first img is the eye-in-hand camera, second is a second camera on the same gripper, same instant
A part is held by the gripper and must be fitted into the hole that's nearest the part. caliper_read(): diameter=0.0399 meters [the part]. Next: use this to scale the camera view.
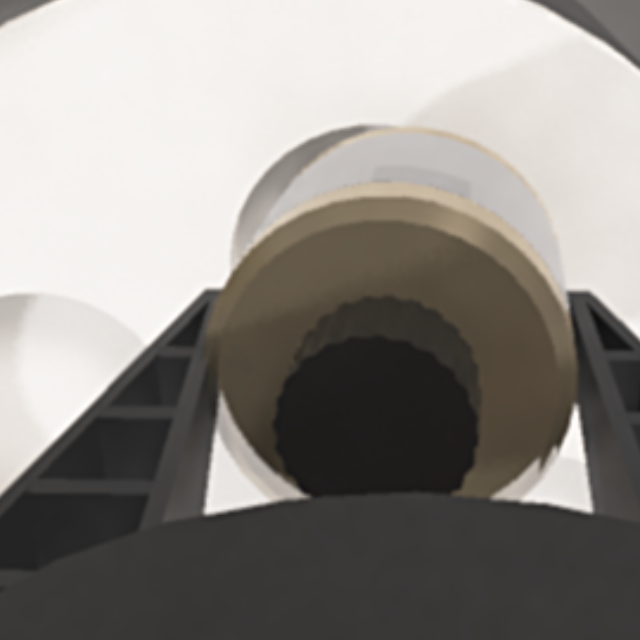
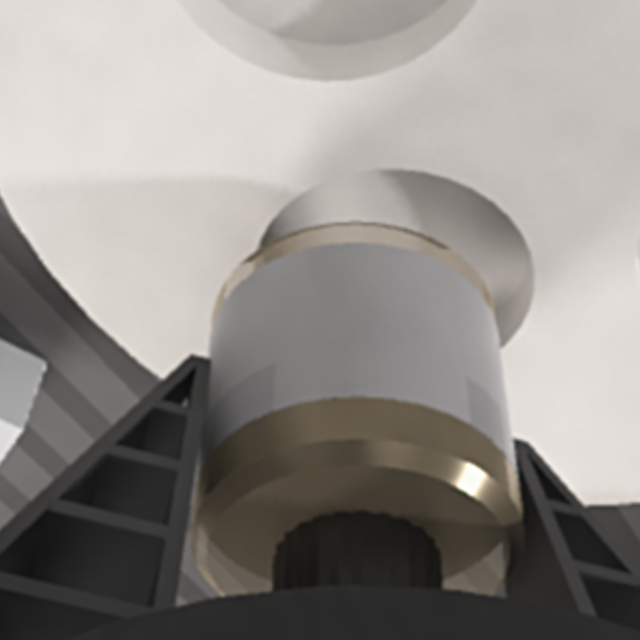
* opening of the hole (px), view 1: (374, 267)
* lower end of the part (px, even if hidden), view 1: (410, 270)
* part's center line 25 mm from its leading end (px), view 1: (396, 334)
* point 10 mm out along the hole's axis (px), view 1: (373, 290)
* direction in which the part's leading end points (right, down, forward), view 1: [0.14, -0.29, 0.95]
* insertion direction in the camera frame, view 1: [0.05, -0.30, 0.95]
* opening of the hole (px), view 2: (392, 285)
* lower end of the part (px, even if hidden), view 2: (352, 322)
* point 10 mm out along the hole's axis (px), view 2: (388, 332)
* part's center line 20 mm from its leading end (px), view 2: (354, 429)
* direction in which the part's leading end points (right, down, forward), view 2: [0.03, -0.72, 0.69]
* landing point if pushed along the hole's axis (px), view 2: (355, 287)
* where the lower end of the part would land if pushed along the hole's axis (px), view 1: (409, 253)
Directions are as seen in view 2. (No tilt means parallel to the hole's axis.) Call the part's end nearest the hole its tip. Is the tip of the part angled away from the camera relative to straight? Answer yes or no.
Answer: no
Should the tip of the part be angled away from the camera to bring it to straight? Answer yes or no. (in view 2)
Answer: yes
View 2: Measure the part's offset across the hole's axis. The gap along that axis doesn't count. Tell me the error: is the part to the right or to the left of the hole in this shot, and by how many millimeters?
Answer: To the left, 5 millimeters
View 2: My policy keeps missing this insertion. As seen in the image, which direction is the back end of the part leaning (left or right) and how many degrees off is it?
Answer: Right, 5 degrees
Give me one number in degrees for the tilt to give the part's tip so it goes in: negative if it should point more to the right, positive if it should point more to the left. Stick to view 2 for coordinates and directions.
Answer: -5°
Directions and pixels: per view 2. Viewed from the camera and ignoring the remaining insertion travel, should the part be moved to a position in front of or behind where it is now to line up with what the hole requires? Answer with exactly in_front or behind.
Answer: in_front
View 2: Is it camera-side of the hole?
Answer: No.
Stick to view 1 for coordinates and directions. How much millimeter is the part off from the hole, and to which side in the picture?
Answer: 5 mm to the right
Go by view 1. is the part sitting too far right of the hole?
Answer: yes
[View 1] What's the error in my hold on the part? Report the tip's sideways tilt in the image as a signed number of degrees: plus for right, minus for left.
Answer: 5°
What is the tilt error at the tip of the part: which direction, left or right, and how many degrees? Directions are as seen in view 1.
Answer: Right, 5°
